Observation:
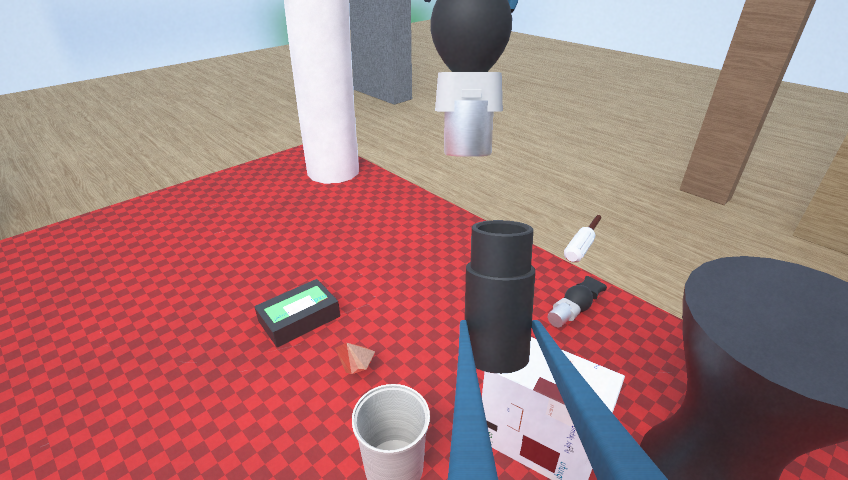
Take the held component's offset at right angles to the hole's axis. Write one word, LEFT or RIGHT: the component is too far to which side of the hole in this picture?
LEFT
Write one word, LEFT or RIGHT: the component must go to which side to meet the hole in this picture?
RIGHT
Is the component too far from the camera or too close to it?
Too close to the camera, by 6.3 mm.
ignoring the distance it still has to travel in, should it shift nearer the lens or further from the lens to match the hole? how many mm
further from the lens, 6.3 mm
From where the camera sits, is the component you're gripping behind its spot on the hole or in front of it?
In front
